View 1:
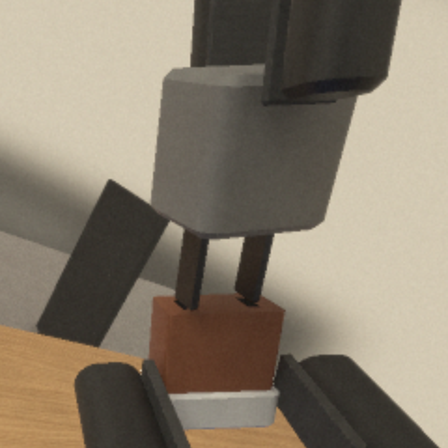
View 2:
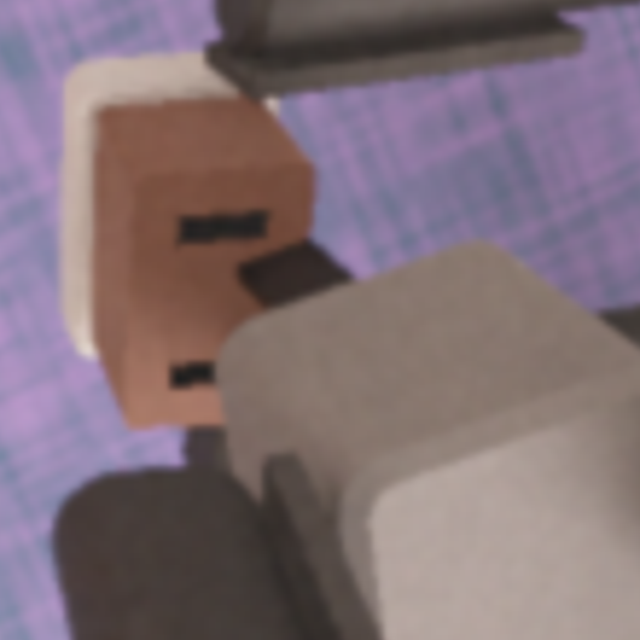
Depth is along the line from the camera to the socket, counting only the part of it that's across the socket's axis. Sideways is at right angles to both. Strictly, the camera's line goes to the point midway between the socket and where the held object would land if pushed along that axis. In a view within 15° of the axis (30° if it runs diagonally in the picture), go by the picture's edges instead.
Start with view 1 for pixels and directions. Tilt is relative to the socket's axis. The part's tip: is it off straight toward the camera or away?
Away, by 8°.

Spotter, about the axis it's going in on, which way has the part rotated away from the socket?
Counterclockwise

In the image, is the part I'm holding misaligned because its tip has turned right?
No

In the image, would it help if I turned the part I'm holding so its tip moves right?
Yes

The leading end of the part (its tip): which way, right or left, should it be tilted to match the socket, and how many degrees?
Right, 3°

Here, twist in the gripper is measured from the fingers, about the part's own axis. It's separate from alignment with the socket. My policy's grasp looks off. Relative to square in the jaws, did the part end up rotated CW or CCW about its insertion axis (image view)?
CCW

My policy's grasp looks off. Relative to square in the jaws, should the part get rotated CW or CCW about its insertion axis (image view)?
CW

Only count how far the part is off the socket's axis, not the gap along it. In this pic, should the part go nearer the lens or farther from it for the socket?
Farther

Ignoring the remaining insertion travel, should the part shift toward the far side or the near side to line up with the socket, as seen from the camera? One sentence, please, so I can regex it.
It should shift toward the far side.
